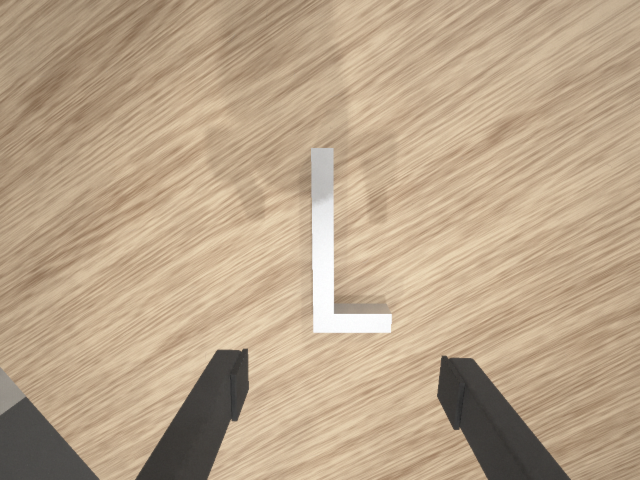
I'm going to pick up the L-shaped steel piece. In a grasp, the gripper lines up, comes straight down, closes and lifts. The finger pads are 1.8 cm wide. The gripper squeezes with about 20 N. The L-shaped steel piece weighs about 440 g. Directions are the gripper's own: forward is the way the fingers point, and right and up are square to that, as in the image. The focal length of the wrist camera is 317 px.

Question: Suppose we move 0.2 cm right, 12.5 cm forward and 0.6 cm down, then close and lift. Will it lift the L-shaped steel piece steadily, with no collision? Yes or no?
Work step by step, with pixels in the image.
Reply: Open fingertips: [288, 282] and [384, 285]
Their height above the table: 0.7 cm
Way in: clear.
The fingers overlap it by 1.3 cm from their tips.
Width at the pads: 1.6 cm
Once gripped, the pads press on it head-on.
Weight: about 440 g
Center of mass: [332, 261], 2.0 cm horizontally from the middle of where it's gripped
The pads can hold that.
Answer: Yes
